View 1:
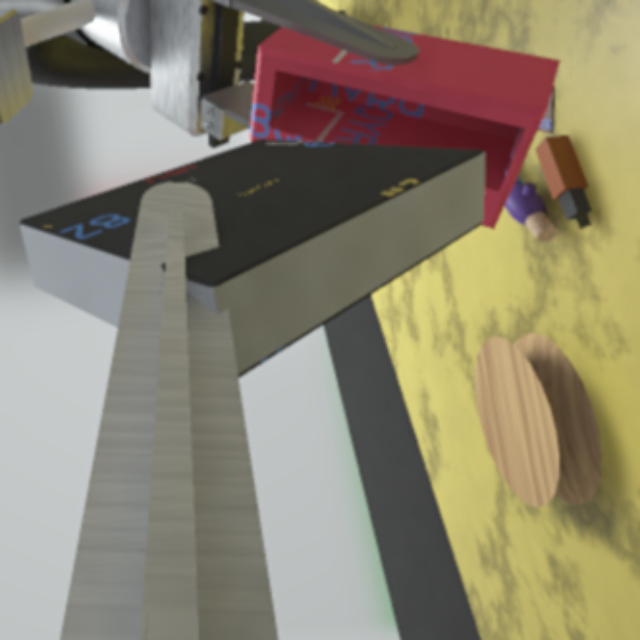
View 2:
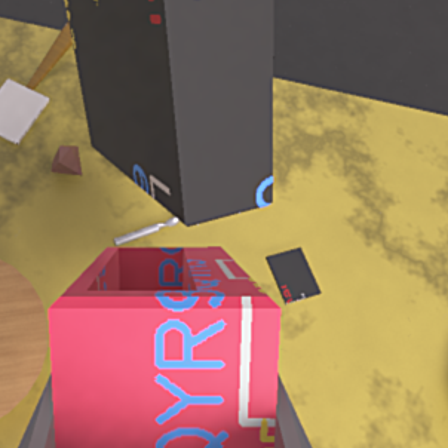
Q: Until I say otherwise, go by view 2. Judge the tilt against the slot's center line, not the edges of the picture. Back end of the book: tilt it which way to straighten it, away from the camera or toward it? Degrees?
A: Away from the camera, 19°
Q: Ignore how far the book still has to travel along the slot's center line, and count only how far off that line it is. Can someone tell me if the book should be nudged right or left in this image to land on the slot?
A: It should be nudged left.
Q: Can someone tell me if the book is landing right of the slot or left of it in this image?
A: It's landing right of it.
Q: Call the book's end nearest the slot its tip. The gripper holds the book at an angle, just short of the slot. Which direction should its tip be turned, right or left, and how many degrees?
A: Left, 6 degrees
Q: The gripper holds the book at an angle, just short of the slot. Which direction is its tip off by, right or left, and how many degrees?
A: Right, 6 degrees
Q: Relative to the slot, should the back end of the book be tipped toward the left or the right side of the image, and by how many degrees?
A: Toward the right side, 6 degrees
